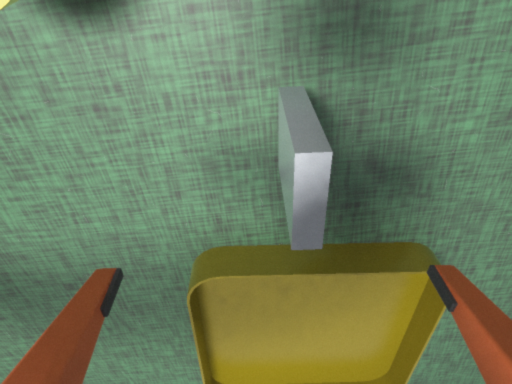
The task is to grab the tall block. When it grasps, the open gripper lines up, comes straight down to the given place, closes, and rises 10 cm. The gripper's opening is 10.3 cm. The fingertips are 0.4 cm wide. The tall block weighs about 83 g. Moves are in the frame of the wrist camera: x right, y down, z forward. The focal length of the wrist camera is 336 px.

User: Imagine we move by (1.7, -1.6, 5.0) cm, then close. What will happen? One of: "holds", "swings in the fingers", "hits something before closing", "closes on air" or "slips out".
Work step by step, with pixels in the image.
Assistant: Open fingertips: (199, 213) and (409, 212)
Their height above the table: 9.6 cm
Way in: clear.
Between the pads: nothing. They close 0.4 cm short of it.
Answer: closes on air
